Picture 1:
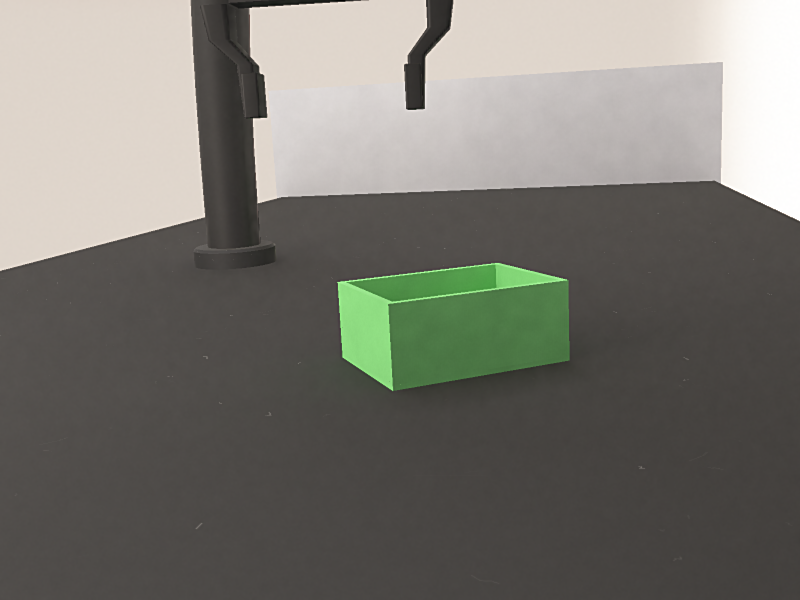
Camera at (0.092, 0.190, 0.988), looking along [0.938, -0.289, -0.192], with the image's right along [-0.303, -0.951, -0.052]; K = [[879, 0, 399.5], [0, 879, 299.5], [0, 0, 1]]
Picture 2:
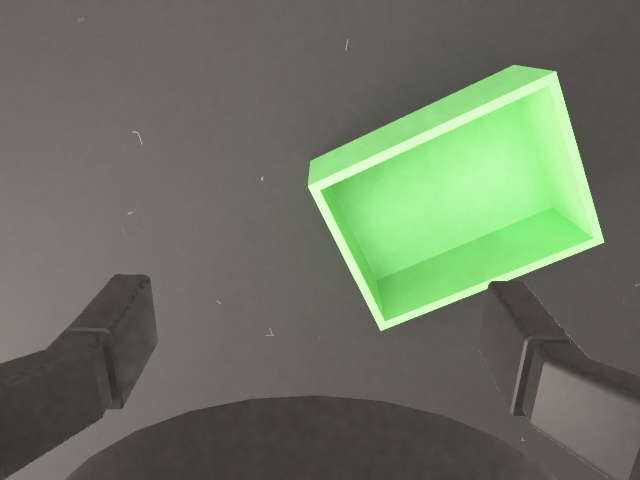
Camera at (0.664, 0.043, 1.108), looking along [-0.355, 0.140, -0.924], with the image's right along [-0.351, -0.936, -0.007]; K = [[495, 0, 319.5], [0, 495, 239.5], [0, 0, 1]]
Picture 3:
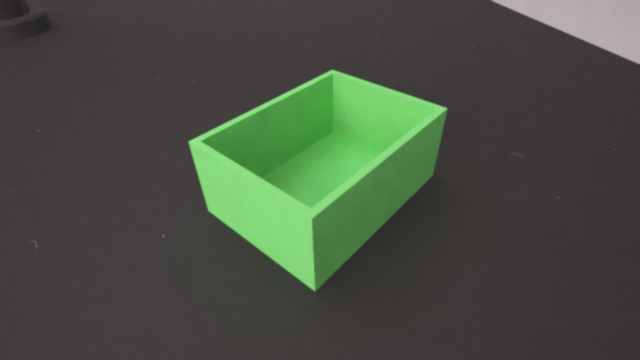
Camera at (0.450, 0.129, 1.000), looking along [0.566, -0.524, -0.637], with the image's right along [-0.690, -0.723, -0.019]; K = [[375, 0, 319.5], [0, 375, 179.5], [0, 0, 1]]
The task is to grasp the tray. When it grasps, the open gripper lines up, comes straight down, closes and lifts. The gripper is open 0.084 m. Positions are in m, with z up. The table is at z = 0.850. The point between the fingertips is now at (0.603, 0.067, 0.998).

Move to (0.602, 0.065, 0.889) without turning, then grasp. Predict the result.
It's held firmly, and lifts cleanly.

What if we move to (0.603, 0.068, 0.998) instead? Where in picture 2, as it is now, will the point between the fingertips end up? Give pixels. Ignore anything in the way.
(315, 314)

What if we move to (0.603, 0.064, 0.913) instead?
(327, 204)
